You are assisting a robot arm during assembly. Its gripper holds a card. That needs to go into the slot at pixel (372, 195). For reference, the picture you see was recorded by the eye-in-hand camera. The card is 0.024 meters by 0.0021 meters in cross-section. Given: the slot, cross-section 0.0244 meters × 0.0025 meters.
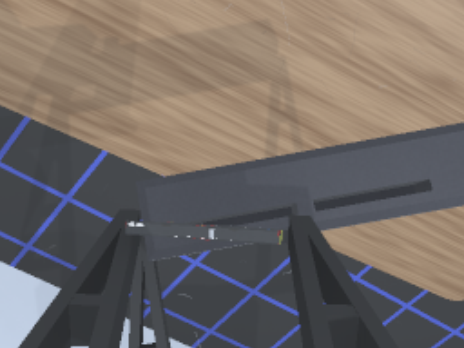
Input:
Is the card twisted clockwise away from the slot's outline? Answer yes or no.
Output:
Yes
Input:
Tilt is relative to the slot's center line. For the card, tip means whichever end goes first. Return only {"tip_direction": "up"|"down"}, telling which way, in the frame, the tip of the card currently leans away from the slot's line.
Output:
{"tip_direction": "up"}
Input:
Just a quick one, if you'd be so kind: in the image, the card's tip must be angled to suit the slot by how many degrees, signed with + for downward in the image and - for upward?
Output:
+1.8°
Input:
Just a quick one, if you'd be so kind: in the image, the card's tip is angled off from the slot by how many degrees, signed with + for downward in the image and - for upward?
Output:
-1.8°
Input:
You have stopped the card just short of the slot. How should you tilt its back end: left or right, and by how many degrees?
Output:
Right, 9.2°
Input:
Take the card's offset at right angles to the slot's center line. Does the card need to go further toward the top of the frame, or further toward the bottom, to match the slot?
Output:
Further toward the top
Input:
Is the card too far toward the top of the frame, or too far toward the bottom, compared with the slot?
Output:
Too far toward the bottom
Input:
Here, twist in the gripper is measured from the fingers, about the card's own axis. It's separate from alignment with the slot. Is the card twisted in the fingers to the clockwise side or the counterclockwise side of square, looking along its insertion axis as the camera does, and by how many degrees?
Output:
the clockwise side, 1.5 degrees
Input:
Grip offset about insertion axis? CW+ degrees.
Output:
+1.5°
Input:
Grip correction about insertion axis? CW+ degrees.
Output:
-1.5°
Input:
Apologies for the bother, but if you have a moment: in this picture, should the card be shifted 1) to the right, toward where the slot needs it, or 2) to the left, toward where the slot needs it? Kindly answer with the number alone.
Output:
1
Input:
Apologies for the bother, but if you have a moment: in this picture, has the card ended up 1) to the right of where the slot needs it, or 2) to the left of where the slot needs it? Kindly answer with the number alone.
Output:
2
